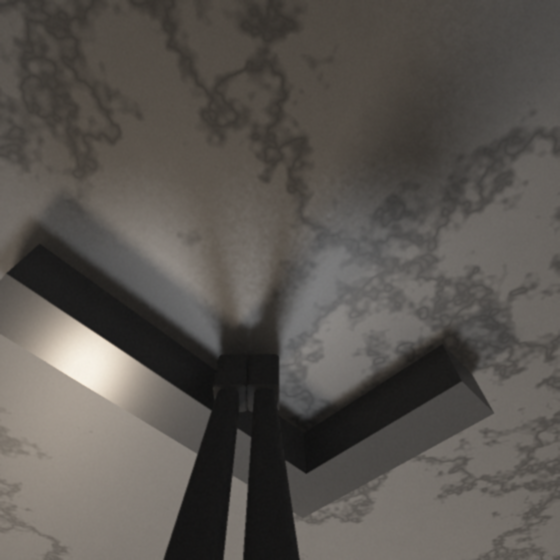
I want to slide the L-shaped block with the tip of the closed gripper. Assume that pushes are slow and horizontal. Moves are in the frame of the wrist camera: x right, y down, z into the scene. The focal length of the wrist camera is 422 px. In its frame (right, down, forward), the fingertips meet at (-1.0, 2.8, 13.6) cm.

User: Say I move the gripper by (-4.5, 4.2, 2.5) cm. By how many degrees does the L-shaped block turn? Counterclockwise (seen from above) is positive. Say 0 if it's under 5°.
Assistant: 34

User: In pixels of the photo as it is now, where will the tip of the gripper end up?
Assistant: (136, 464)
